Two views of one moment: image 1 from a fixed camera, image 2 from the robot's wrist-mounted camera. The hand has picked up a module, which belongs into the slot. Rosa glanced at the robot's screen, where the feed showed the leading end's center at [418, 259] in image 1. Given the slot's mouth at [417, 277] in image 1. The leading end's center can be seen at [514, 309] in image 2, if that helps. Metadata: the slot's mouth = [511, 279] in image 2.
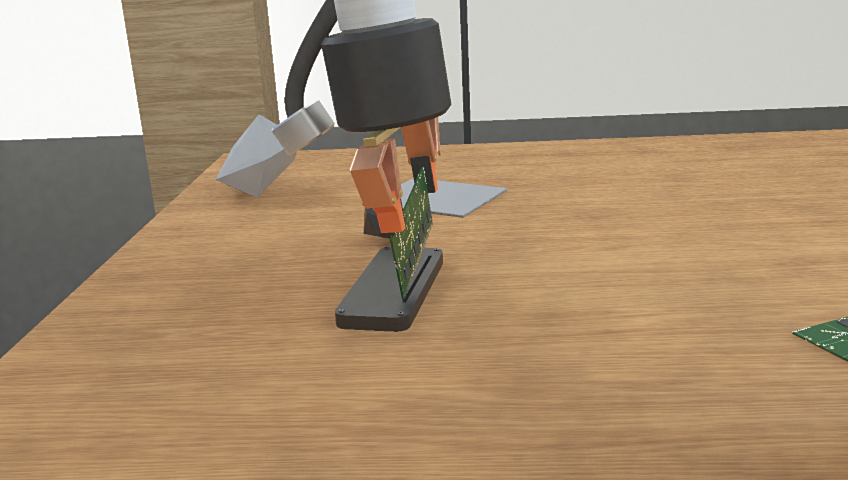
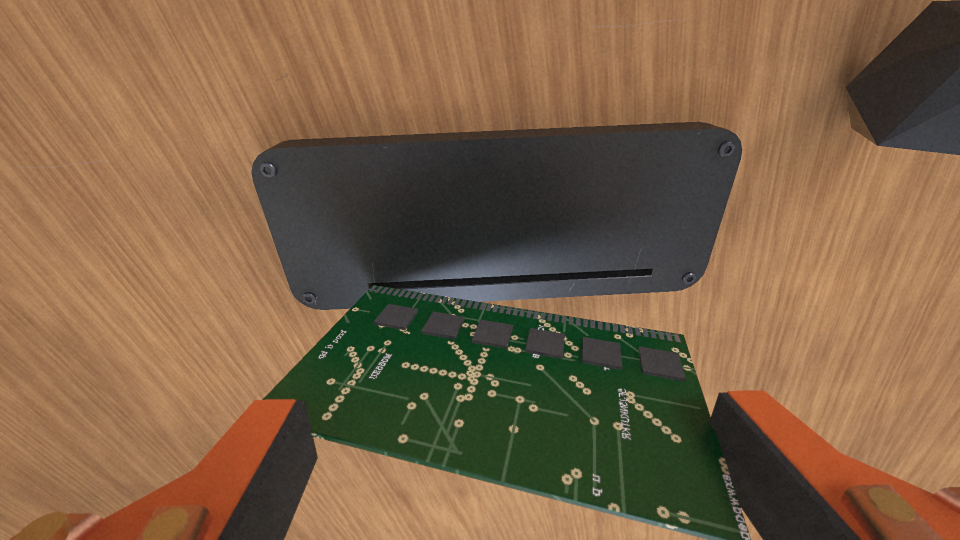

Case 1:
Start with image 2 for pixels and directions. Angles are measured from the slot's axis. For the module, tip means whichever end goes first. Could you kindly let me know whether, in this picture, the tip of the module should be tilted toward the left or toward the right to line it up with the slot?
The tip should be tilted toward the left.
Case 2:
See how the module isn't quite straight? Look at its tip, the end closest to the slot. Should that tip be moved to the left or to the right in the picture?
Left
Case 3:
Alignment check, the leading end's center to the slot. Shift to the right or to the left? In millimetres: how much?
0.9 mm right
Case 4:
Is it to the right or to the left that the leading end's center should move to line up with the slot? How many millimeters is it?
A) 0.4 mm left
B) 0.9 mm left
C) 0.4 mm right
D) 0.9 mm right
D
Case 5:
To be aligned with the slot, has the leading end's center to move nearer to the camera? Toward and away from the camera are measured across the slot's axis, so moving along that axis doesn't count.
Yes
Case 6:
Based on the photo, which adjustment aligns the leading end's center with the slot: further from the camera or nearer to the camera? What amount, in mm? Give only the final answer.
1.2 mm nearer
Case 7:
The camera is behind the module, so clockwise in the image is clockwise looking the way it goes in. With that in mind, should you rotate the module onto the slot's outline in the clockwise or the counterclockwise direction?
Rotate it in the counterclockwise direction.
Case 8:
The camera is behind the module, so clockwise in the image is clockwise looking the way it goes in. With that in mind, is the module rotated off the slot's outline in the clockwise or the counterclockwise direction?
It's rotated off in the clockwise direction.
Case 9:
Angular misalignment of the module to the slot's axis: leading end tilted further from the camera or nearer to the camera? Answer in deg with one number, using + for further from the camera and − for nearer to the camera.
5
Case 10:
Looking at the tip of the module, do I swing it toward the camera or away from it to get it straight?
Toward
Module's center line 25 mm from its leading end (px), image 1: [413, 233]
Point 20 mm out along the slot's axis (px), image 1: [416, 252]
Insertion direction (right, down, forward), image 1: [0.05, 0.94, 0.33]
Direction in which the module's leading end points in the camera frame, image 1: [0.14, 0.80, 0.58]
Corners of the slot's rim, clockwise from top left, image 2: [372, 283], [649, 269], [647, 276], [373, 290]
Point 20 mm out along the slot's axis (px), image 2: [519, 317]
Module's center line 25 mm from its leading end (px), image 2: [497, 366]
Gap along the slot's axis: 14.5 mm
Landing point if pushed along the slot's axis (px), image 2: [509, 283]
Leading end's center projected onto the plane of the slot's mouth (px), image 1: [419, 277]
